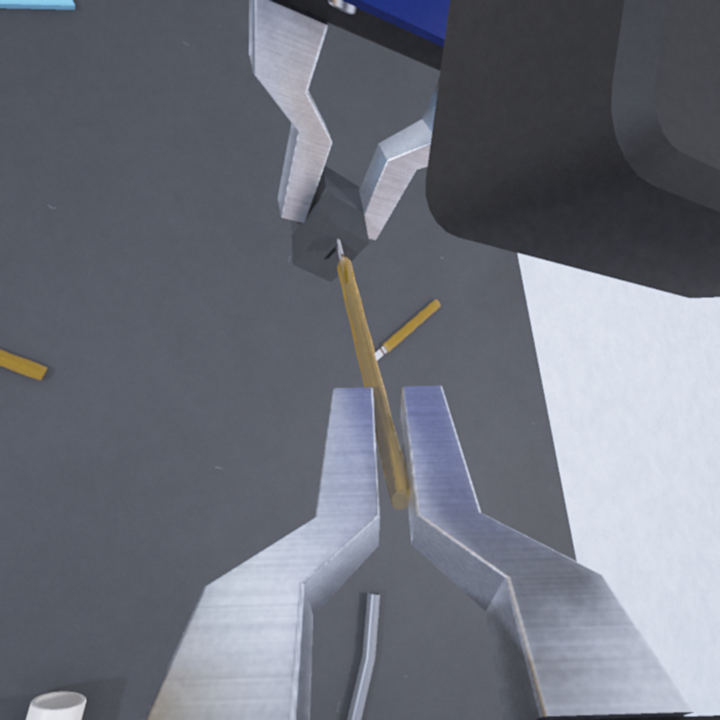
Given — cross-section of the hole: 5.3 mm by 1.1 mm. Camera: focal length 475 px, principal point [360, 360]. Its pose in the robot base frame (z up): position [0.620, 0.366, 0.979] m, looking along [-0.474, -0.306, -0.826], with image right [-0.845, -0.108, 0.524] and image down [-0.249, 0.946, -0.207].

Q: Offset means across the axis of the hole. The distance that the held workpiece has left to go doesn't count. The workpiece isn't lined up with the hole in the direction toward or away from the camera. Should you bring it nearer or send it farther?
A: Farther

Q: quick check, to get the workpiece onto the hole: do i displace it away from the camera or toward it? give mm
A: away from the camera, 3.2 mm

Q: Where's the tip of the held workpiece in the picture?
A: [339, 245]

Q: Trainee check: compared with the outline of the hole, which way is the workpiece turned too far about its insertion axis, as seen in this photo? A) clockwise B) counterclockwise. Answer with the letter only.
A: B

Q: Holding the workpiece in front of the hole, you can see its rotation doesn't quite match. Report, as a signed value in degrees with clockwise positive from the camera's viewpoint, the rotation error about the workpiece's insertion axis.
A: -37.9 degrees

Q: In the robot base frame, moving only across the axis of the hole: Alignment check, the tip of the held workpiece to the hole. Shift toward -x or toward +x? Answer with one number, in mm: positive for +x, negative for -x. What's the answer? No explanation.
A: 0.1

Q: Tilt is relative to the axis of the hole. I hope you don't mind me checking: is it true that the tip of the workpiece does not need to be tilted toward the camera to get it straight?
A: No

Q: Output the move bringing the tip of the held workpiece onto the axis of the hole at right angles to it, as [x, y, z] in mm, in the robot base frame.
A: [0.1, 1.4, -3.7]

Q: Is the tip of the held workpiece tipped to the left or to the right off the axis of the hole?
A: Left

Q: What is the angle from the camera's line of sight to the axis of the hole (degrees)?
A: 42.7

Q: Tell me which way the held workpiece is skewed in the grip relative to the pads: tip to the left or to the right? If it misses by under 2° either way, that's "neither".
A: Left

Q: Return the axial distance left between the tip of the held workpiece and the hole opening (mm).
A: 0.8

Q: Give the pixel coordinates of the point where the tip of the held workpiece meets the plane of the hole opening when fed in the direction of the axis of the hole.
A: [338, 243]

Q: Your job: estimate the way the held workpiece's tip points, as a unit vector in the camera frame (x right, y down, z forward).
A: [-0.16, -0.70, 0.69]

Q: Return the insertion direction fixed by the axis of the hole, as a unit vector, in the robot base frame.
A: [0.03, -0.93, -0.36]
